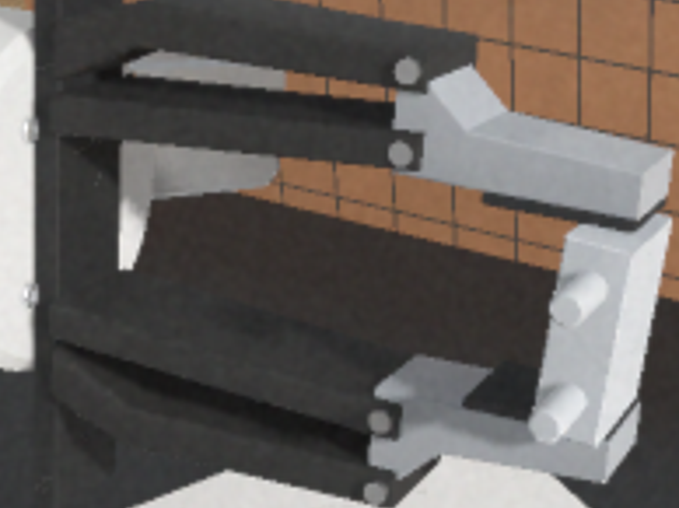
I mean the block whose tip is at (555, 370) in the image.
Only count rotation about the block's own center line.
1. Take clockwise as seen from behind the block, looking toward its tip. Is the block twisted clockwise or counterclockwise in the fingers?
counterclockwise
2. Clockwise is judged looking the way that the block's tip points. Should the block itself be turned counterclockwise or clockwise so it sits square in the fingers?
clockwise
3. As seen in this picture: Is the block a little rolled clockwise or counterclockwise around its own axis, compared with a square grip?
clockwise
